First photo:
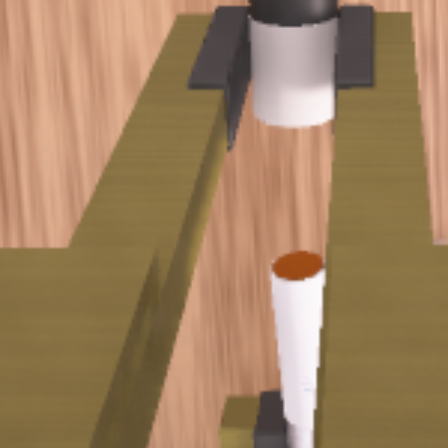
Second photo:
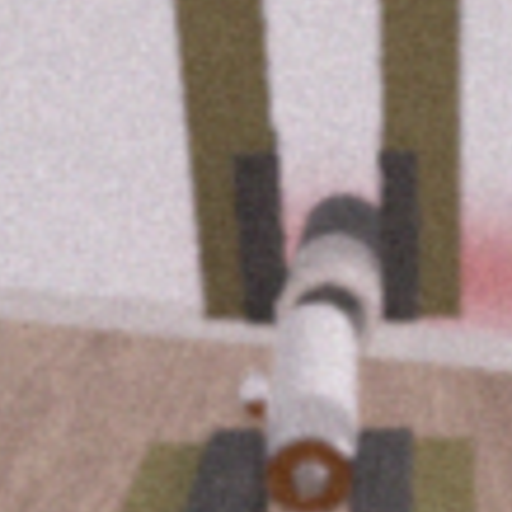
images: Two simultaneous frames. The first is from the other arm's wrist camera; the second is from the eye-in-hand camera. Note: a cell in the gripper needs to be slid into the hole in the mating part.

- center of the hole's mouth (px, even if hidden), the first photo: [296, 110]
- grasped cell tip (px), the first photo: [298, 265]
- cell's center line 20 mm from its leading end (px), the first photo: [306, 356]
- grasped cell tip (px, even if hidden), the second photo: [315, 339]
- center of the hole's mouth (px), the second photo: [329, 317]
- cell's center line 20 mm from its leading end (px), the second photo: [313, 395]
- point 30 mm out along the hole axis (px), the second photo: [315, 388]
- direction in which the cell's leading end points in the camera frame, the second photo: [-0.09, -0.39, 0.92]
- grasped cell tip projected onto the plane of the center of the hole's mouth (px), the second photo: [328, 277]
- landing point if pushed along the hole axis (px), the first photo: [294, 125]

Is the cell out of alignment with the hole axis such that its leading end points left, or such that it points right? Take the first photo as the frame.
left

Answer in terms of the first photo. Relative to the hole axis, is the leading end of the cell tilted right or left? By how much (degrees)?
3° left

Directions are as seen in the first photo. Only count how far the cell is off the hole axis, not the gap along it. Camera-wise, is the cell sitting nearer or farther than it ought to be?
nearer

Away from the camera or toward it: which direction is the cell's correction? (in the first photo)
Away from the camera.

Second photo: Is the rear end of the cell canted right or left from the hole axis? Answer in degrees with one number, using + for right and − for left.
3
